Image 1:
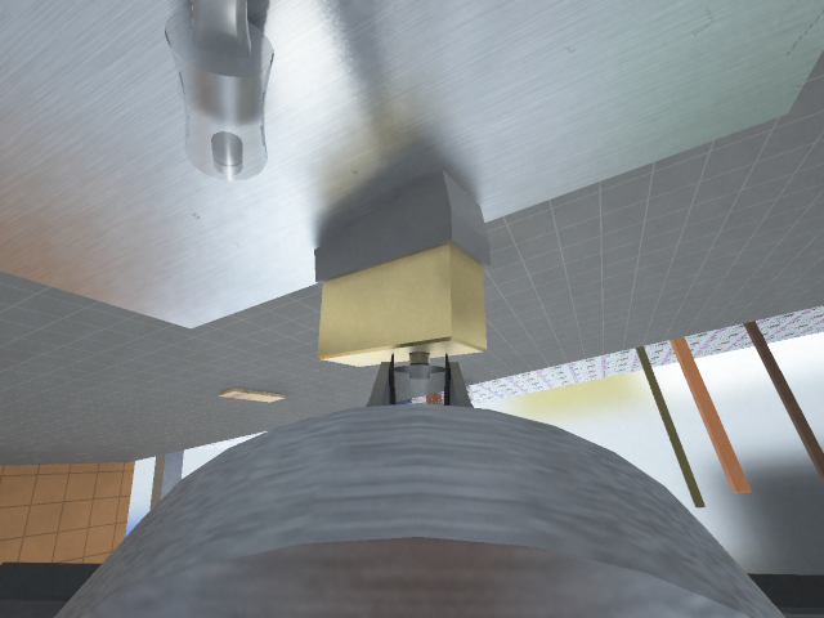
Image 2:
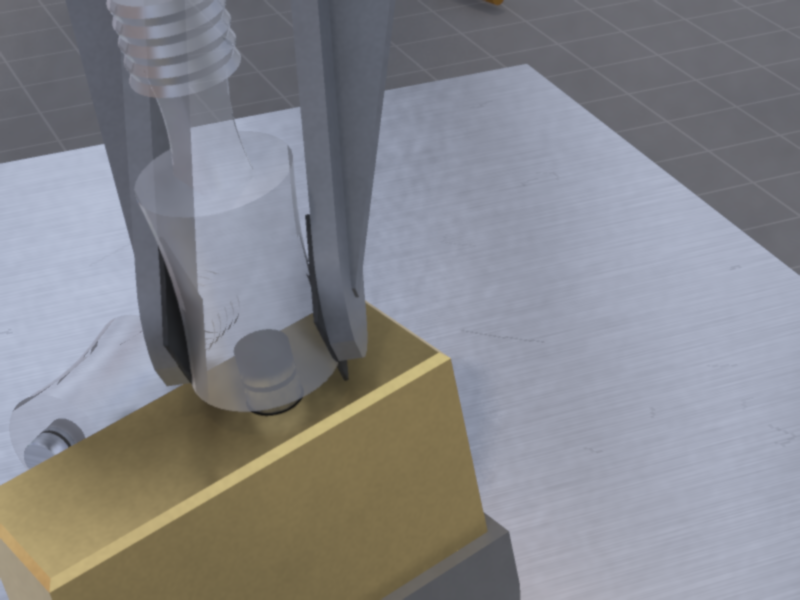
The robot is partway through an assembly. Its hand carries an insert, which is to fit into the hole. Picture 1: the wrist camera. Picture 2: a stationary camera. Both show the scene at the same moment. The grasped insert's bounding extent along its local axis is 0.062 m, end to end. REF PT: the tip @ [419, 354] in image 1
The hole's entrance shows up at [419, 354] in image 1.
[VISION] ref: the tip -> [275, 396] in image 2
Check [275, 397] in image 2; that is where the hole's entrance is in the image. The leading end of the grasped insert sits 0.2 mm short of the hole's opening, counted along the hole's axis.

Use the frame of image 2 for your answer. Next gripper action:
It's lined up and straight, so push it straight in.
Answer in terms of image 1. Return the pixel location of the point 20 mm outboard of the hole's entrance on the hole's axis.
[419, 409]
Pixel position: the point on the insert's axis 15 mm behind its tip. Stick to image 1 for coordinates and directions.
[419, 396]
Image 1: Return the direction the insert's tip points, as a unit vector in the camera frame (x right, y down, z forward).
[0.01, -0.95, 0.30]
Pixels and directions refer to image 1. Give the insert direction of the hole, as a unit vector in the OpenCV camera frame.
[0.01, -0.95, 0.30]
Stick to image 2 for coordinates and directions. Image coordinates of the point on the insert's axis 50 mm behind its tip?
[185, 72]
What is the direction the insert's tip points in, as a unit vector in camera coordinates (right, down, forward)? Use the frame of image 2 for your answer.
[0.18, 0.81, 0.55]
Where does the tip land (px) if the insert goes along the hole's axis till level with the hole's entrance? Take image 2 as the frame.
[275, 397]
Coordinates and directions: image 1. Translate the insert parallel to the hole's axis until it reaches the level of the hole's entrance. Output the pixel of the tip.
[419, 354]
